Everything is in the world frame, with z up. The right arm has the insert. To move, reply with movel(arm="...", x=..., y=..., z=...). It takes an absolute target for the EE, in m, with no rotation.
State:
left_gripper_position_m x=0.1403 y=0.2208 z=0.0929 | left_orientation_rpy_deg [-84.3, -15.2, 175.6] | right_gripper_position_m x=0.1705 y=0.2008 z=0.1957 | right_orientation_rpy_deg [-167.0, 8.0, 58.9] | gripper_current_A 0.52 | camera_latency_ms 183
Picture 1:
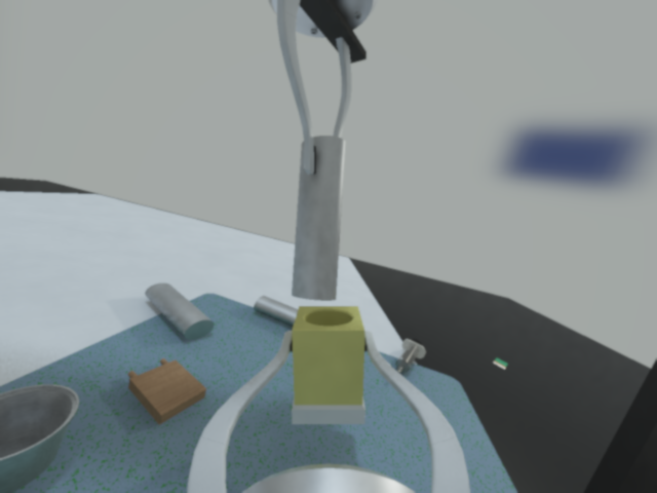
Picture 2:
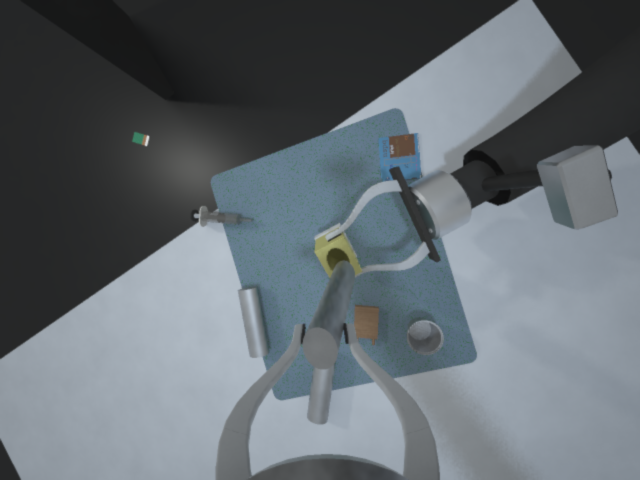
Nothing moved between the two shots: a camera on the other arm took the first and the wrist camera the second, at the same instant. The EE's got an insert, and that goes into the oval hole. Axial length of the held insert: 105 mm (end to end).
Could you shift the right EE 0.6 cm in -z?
movel(arm="right", x=0.1705, y=0.2008, z=0.1897)
